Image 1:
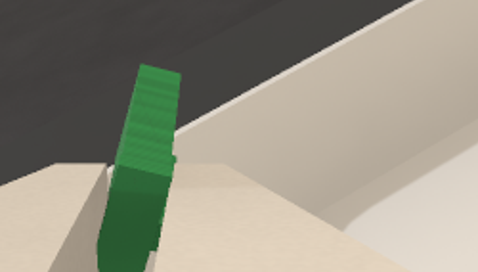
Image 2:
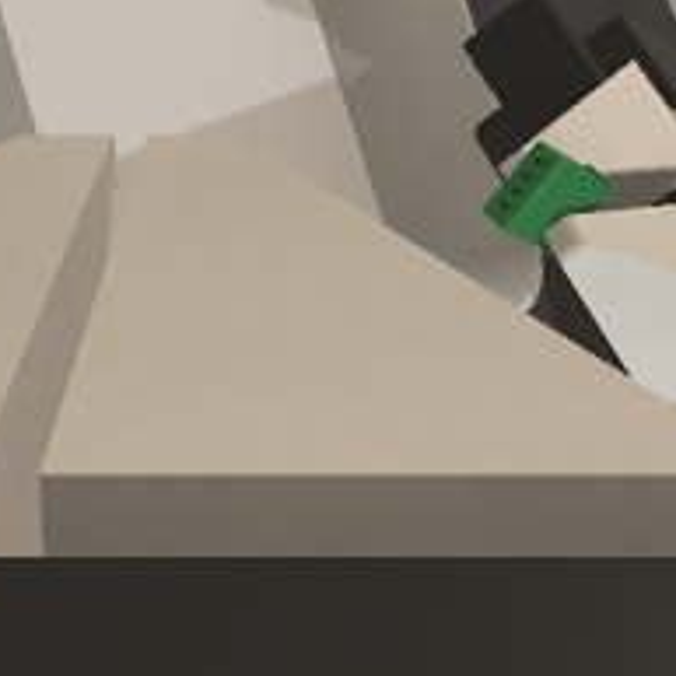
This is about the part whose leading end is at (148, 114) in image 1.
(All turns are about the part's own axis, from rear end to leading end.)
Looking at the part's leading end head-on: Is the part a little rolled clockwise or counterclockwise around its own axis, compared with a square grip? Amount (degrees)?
15 degrees counterclockwise
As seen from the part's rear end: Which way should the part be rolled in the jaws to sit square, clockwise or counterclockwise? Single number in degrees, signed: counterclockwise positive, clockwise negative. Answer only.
15
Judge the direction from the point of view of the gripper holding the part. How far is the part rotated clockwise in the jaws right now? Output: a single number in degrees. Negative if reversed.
15
